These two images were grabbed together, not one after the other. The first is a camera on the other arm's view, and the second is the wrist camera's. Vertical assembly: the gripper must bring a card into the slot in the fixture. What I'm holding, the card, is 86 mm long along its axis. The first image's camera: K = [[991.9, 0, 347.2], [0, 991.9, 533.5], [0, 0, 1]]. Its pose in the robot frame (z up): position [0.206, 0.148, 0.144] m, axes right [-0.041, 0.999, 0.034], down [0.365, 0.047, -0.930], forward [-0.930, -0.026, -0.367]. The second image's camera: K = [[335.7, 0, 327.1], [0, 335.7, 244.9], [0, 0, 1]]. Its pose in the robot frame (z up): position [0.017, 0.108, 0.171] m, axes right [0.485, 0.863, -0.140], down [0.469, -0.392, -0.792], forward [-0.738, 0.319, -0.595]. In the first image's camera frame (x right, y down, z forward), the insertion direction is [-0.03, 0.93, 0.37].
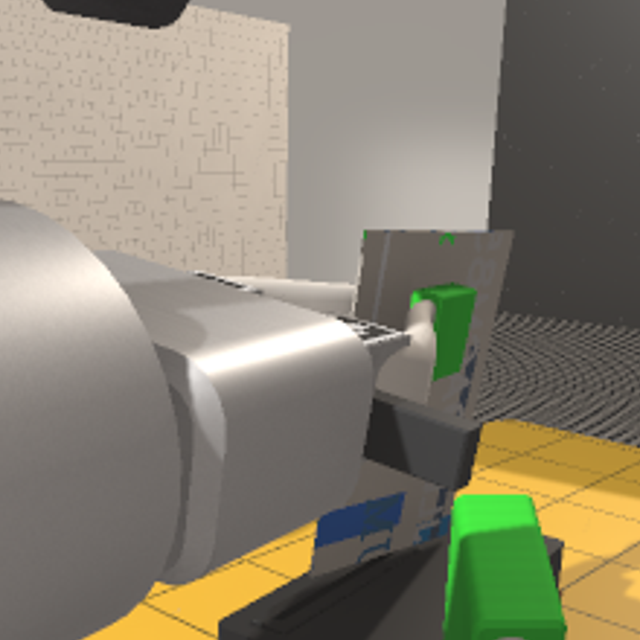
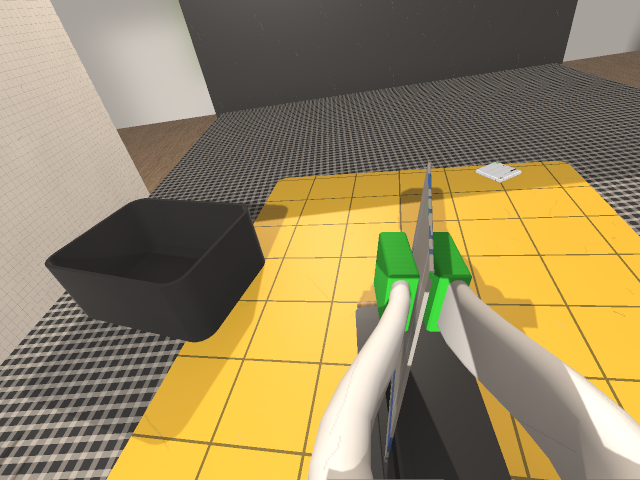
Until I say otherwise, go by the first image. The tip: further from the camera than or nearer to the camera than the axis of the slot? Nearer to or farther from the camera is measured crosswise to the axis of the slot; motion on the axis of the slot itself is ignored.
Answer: further
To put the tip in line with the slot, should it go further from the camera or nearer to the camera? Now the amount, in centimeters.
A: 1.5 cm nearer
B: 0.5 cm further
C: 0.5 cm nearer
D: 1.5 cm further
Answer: A
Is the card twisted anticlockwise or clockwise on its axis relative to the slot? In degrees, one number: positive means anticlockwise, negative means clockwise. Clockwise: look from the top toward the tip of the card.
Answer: -12
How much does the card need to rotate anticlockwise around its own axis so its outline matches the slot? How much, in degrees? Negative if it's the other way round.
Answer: 12
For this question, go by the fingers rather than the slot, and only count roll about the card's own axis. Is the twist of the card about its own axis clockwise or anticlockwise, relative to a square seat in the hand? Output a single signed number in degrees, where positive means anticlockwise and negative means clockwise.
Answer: -13
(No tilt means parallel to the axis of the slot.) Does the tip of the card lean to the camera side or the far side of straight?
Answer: It leans to the far side, by 4°.
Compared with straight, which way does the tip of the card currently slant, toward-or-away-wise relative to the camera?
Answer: Away from the camera
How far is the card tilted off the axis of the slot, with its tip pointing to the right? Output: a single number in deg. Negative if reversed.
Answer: -7
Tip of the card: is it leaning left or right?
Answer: Left.
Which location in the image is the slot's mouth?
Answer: (342, 580)
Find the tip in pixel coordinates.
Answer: (382, 554)
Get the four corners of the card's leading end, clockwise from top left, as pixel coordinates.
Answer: (312, 575), (441, 534), (443, 536), (314, 577)
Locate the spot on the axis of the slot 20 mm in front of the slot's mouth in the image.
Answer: (344, 507)
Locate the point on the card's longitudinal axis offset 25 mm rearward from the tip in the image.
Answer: (398, 469)
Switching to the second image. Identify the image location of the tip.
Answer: (391, 390)
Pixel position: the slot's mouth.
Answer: (394, 438)
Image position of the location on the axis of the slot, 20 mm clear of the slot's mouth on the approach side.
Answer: (393, 411)
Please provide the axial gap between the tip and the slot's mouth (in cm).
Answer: 0.2 cm
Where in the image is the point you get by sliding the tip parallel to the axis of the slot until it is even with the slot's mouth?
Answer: (391, 392)
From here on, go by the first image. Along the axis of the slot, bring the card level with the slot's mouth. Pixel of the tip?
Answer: (381, 560)
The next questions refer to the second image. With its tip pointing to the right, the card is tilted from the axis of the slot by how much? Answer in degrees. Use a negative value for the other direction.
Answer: -8
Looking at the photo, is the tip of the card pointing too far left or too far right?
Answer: It's pointing too far left.
